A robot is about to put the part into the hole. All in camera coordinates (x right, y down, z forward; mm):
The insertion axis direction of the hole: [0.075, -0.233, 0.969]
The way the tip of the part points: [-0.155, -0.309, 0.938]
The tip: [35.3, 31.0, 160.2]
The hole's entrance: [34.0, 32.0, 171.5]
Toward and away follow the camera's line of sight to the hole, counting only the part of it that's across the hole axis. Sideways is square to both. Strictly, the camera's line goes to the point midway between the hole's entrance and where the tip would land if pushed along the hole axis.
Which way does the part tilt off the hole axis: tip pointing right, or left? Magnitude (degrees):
Left, 11.0°

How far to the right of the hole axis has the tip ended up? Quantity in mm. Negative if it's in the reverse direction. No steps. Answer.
3.2

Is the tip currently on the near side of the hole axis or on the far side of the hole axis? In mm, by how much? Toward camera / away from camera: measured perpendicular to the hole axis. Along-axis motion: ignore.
Near side, 2.8 mm

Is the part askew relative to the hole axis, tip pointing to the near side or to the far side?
Near side
